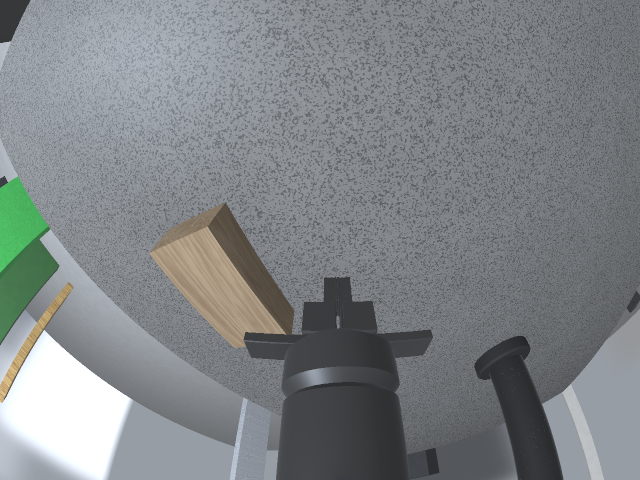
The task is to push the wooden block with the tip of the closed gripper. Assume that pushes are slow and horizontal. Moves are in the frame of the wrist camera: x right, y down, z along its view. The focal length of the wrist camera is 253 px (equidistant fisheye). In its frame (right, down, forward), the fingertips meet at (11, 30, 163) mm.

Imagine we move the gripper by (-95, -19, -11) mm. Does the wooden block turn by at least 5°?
Yes.

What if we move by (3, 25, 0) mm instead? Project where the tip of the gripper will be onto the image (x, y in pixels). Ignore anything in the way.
(340, 322)

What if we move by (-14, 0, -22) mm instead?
(313, 292)

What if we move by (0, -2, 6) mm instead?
(335, 281)
